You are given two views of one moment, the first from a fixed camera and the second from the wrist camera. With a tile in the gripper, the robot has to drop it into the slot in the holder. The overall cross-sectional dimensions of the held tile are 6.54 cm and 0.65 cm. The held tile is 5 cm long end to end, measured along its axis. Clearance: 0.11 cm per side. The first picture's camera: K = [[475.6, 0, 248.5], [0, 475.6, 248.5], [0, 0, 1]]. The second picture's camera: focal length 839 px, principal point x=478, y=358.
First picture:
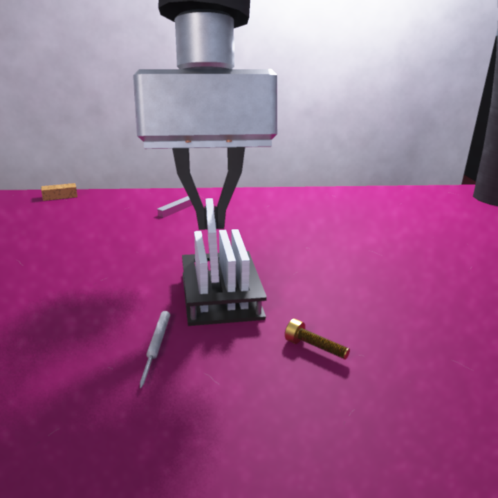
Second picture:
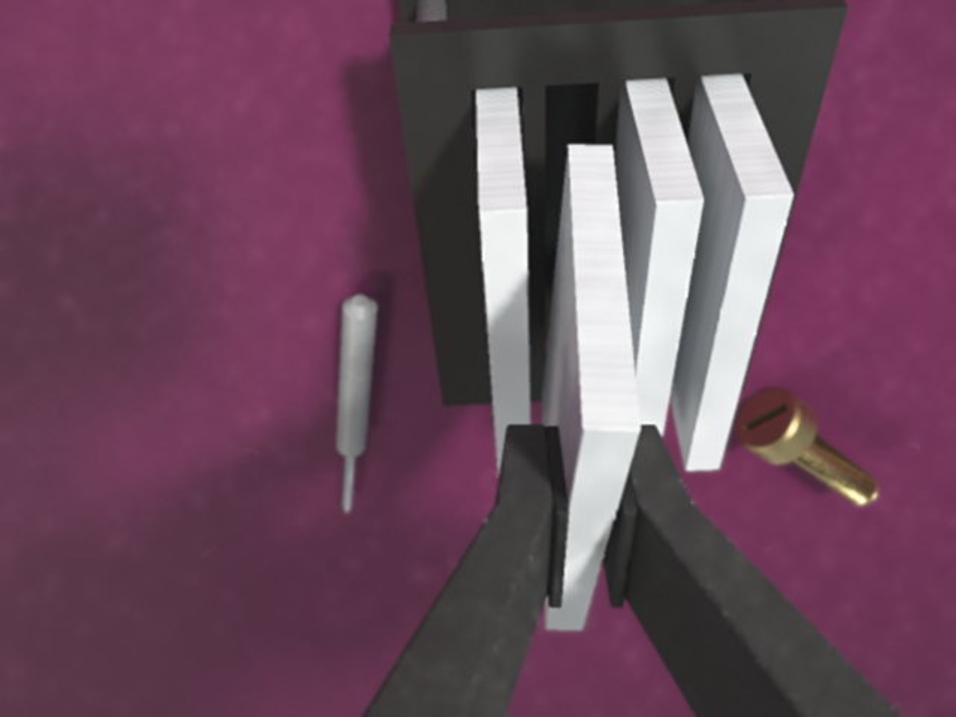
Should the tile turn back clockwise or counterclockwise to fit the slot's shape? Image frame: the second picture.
counterclockwise
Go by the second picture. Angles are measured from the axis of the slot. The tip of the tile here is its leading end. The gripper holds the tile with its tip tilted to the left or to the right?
The tip is tilted to the right.
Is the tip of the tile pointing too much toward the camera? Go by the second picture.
Yes
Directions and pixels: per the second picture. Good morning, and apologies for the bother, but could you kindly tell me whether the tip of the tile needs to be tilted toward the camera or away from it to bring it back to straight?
Away
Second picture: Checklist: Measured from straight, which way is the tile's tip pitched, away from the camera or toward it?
The tip is pitched 4° toward the camera.
